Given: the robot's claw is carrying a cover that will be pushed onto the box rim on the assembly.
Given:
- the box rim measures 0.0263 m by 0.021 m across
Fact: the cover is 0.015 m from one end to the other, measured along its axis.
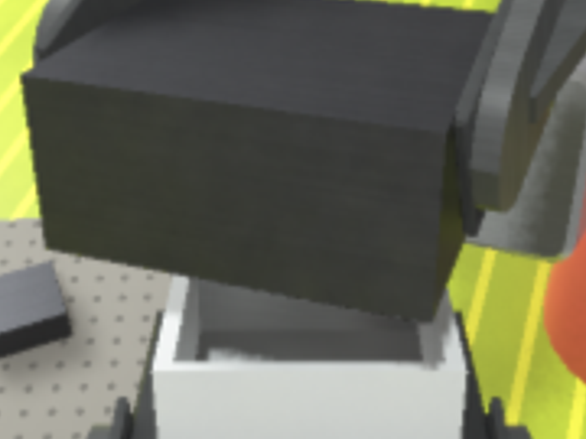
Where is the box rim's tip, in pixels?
(309, 300)

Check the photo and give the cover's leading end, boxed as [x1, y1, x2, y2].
[45, 125, 493, 327]

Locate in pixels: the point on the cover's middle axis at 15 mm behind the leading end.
(284, 44)

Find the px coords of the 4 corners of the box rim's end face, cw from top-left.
(180, 242), (437, 242), (466, 371), (151, 371)

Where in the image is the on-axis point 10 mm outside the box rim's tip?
(309, 205)

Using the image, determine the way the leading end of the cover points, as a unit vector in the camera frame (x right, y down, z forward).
[0.00, 0.88, 0.47]

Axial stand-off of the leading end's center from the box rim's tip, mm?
10.2 mm

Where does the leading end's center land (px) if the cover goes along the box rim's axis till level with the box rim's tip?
(287, 304)

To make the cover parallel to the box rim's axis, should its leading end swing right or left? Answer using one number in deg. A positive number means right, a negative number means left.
0

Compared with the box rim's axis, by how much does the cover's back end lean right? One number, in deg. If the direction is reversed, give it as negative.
0

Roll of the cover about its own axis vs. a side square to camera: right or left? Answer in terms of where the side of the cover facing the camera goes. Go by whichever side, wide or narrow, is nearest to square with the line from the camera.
Left

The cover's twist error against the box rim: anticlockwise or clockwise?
The twist error is clockwise.

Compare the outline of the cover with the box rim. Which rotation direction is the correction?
Counterclockwise

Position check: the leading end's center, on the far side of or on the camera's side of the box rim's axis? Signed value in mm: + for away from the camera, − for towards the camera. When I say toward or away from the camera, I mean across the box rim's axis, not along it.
-0.7

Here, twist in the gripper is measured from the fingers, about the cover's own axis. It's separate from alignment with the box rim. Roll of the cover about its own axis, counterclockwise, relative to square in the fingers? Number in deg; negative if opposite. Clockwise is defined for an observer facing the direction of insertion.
6
